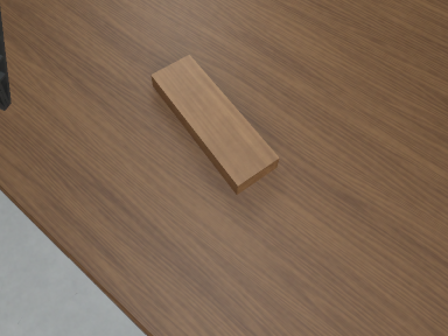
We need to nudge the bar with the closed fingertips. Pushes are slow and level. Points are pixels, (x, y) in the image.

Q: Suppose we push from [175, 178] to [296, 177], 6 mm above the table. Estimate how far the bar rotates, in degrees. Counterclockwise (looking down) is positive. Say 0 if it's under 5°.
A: 23
